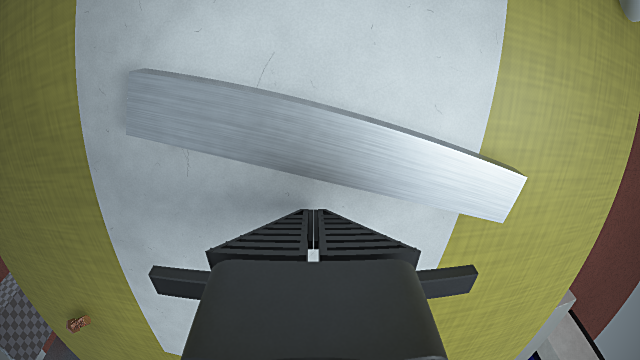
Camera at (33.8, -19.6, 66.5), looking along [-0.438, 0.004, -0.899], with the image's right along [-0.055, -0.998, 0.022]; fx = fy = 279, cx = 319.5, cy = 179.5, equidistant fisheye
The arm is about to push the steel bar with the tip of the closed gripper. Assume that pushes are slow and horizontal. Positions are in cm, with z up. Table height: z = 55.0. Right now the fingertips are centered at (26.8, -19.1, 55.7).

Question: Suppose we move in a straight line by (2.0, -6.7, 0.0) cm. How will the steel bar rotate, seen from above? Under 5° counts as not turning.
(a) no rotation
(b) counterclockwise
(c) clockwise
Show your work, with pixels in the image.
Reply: The push goes from (313, 213) to (455, 166).
In the image, it goes mostly right.
The center of mass is at (344, 147).
The push's line passes below the center of mass.
Pushing right, below the center of mass, turns it counterclockwise.
Answer: b
